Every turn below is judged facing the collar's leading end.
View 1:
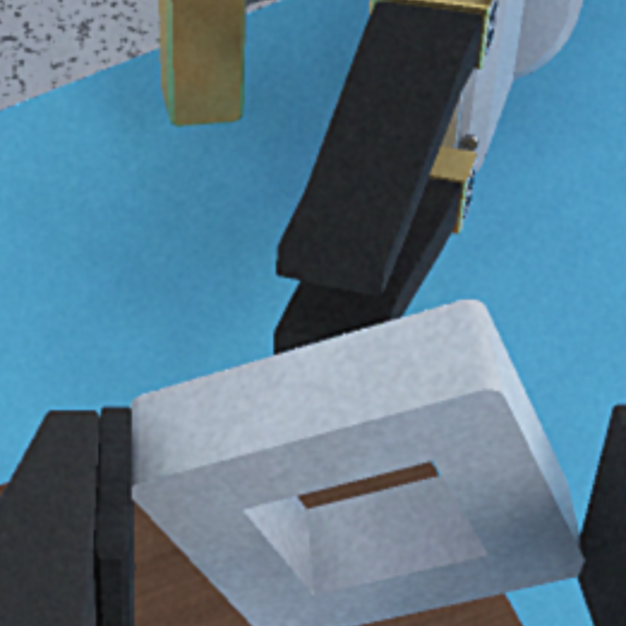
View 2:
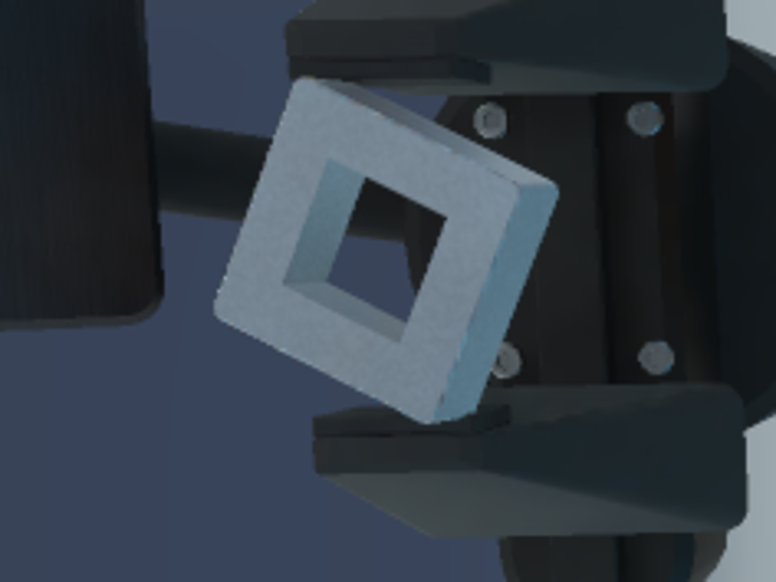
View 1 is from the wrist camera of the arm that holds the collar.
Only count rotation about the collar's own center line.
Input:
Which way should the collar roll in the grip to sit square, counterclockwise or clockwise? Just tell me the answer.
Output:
counterclockwise
